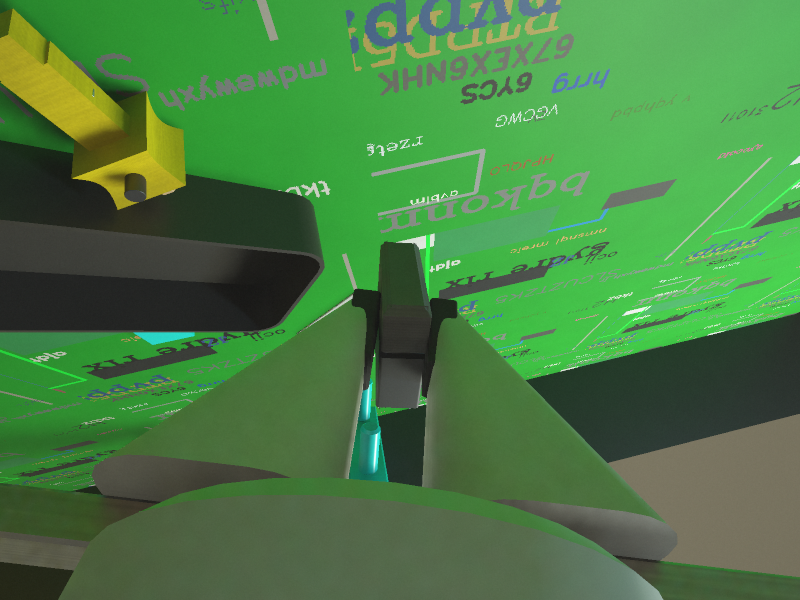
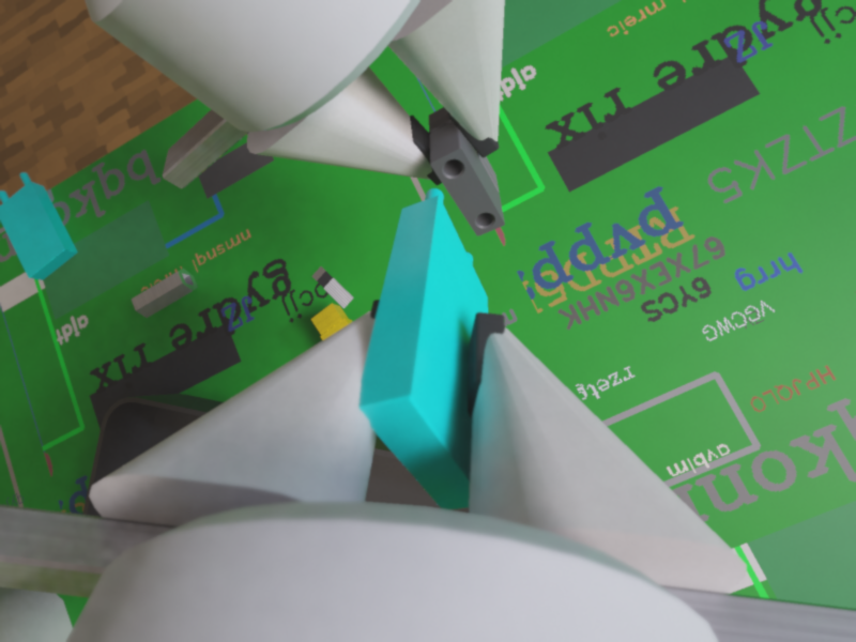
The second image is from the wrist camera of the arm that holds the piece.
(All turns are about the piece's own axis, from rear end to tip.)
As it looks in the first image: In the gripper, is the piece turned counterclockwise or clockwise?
clockwise

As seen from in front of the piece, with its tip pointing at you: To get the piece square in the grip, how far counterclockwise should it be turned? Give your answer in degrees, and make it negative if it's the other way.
+30
